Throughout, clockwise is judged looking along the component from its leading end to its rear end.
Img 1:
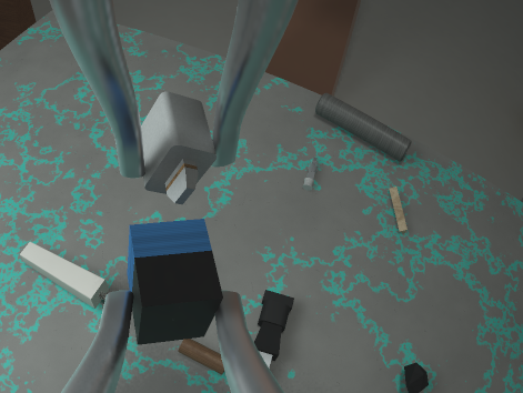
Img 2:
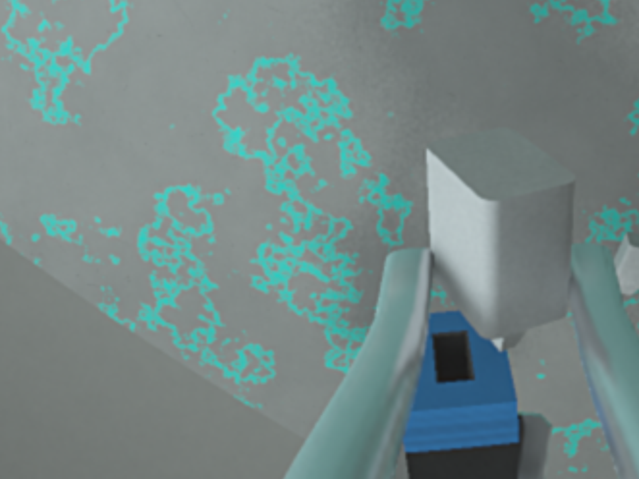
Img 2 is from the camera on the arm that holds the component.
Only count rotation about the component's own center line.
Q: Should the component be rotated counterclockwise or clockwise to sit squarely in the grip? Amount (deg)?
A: 27° counterclockwise
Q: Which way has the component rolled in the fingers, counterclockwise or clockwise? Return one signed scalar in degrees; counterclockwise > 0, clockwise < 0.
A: -27
